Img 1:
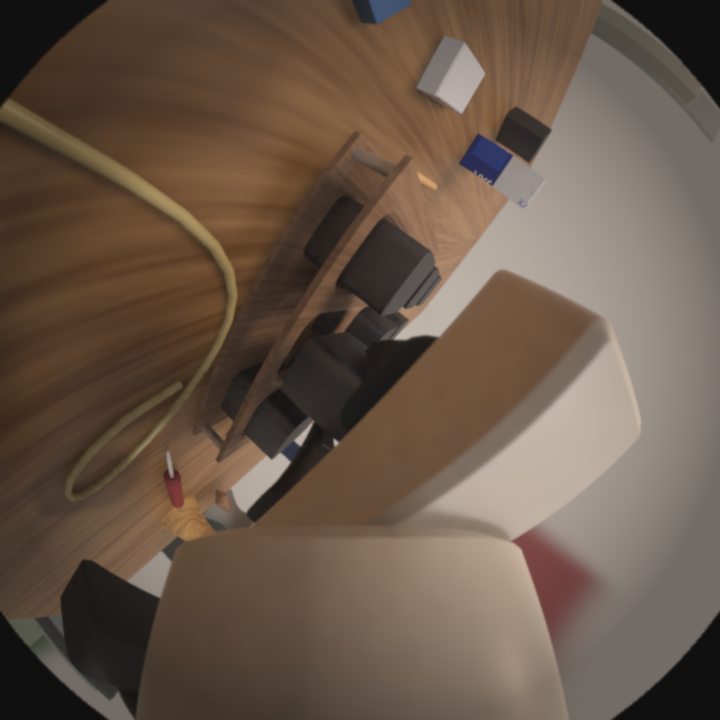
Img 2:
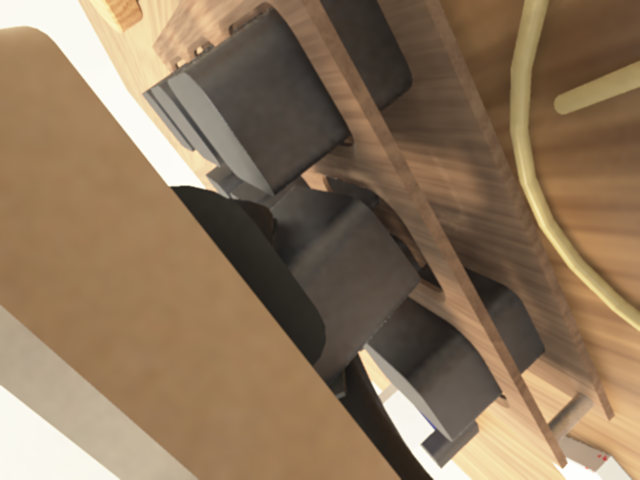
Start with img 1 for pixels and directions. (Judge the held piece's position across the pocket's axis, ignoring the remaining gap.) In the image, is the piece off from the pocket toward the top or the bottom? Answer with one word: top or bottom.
bottom
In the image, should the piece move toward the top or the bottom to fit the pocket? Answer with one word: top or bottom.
top
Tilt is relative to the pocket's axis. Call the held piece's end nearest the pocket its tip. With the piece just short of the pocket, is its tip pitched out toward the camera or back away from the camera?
Back away from the camera
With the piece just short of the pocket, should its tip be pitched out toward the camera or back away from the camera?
Out toward the camera
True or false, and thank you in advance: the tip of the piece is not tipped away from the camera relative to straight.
False
